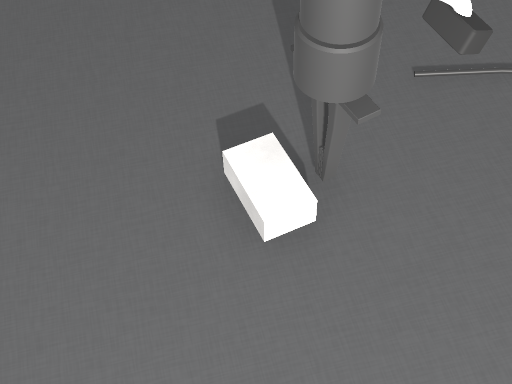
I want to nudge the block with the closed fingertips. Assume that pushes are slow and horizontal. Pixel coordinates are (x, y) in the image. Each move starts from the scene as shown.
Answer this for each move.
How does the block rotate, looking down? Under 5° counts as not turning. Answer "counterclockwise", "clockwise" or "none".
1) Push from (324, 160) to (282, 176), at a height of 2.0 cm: none
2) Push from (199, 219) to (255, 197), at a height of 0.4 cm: none
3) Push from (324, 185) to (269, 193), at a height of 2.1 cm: clockwise
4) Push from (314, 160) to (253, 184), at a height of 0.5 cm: counterclockwise
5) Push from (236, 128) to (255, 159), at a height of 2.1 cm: none
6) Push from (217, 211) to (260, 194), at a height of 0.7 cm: none
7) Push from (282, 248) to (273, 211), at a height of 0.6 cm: none
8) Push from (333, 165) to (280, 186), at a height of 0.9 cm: none
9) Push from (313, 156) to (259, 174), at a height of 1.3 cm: counterclockwise
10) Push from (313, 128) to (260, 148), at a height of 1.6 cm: counterclockwise
